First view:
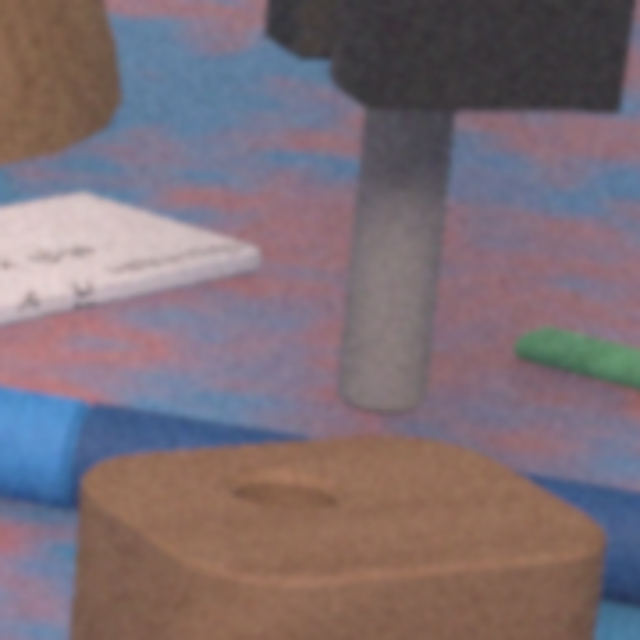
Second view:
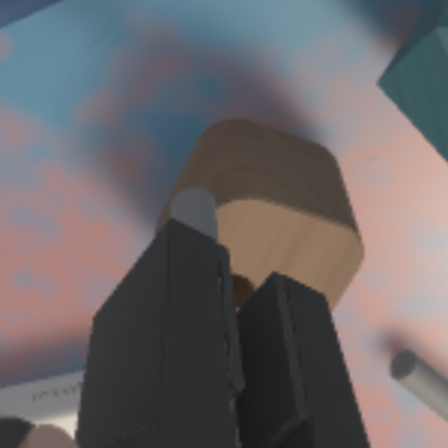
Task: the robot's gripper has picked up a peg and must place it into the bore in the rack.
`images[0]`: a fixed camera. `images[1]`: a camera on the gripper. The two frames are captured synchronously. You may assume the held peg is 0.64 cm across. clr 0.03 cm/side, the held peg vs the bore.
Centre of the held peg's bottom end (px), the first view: (380, 402)
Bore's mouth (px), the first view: (286, 489)
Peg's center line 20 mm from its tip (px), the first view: (408, 129)
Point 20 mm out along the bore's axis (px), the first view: (313, 201)
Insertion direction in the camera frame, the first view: [-0.08, 0.95, 0.30]
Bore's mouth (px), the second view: (232, 294)
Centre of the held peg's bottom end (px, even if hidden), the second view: (193, 204)
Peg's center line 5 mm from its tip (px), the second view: (195, 224)
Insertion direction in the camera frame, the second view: [0.00, -0.51, 0.86]
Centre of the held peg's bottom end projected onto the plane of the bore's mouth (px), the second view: (193, 199)
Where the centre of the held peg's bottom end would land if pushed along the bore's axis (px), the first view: (378, 418)
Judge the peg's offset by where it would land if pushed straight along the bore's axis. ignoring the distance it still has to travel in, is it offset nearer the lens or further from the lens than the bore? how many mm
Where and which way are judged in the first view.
further from the lens, 18.2 mm
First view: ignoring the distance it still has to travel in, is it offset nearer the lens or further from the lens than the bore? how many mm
further from the lens, 18.2 mm
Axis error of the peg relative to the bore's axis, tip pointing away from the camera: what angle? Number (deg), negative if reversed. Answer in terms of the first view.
0
